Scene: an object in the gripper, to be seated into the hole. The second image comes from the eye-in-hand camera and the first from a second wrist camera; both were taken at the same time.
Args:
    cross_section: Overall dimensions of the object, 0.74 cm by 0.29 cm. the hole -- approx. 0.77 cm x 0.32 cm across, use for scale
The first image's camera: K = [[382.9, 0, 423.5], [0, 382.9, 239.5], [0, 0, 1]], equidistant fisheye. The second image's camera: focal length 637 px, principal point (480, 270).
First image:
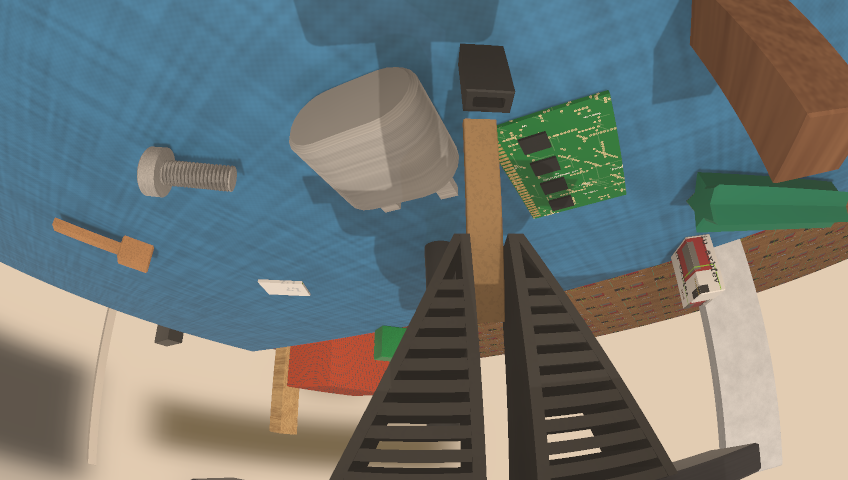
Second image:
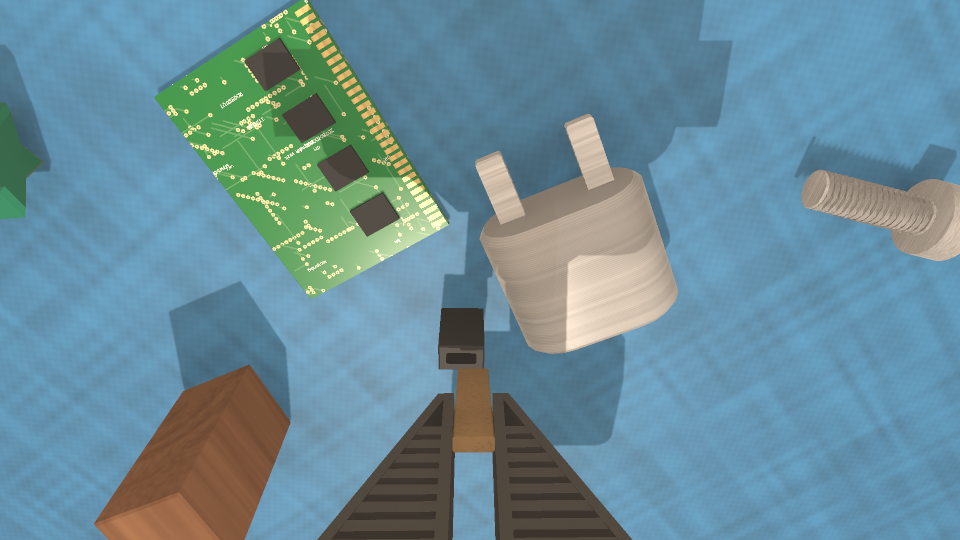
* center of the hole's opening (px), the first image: (488, 102)
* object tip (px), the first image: (479, 121)
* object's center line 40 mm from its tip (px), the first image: (485, 304)
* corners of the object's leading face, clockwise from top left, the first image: (463, 118), (496, 119), (494, 125), (462, 124)
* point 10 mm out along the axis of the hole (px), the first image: (493, 132)
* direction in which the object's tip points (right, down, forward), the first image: [0.00, -0.99, 0.15]
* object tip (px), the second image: (473, 374)
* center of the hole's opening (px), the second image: (461, 358)
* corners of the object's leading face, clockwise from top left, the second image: (457, 368), (488, 368), (488, 380), (457, 380)
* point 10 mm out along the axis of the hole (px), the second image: (460, 381)
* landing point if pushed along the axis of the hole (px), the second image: (472, 358)
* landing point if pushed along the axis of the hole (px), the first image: (476, 101)
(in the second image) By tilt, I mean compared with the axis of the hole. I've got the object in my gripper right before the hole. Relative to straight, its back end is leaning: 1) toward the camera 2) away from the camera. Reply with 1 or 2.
1
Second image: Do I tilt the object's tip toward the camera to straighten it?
Yes.
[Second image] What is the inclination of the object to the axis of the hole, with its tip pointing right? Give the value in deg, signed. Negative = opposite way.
0
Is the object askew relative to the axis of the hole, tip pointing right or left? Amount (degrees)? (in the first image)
right, 4°
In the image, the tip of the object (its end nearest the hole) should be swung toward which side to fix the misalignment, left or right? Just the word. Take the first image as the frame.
left
